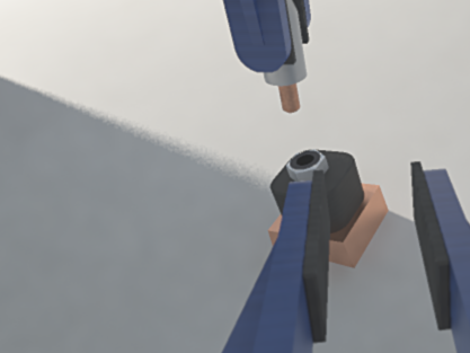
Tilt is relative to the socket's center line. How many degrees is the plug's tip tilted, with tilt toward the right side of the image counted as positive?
-8°

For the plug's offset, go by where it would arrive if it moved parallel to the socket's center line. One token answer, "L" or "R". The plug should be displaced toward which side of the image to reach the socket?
L

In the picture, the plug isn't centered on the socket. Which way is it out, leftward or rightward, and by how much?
Rightward, 1 mm

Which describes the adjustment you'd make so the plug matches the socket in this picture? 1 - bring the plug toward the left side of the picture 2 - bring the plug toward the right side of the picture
1
